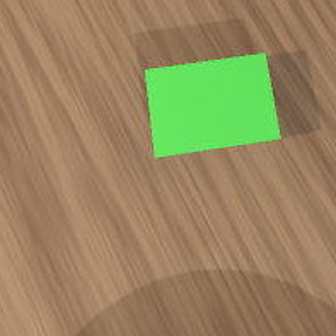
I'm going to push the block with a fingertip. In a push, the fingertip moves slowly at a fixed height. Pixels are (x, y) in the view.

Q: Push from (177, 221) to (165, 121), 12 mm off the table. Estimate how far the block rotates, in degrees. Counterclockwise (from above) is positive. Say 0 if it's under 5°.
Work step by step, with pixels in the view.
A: In the view, it goes mostly up.
The center of mass is at (211, 106).
The push's line passes left of the center of mass.
Pushing up, left of the center of mass, turns it clockwise.
Answer: -28
